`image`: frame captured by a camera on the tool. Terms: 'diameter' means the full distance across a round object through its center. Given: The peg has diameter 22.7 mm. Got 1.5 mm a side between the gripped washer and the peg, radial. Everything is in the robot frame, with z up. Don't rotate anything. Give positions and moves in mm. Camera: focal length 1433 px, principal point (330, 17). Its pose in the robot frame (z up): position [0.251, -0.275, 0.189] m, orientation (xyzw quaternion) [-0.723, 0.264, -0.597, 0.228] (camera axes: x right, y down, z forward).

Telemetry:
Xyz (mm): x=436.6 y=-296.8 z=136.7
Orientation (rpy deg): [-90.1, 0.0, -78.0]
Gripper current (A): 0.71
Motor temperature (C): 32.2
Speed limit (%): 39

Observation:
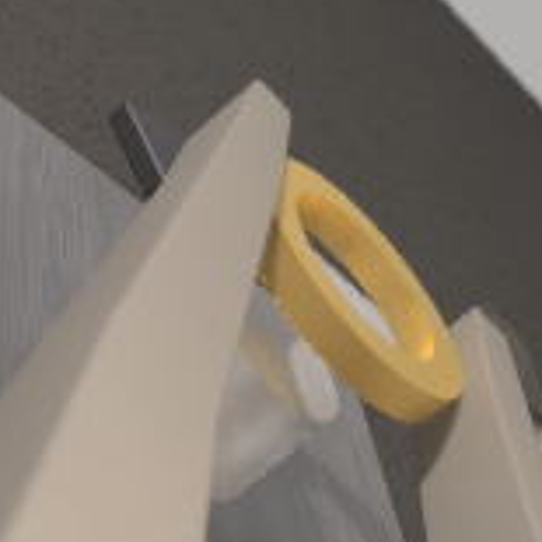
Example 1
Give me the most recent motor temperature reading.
32.2 C
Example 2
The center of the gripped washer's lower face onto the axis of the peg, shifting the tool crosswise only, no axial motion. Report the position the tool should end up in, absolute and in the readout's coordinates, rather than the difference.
x=436.6 y=-296.8 z=136.7
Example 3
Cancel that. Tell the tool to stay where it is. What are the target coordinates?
x=436.6 y=-296.8 z=136.7
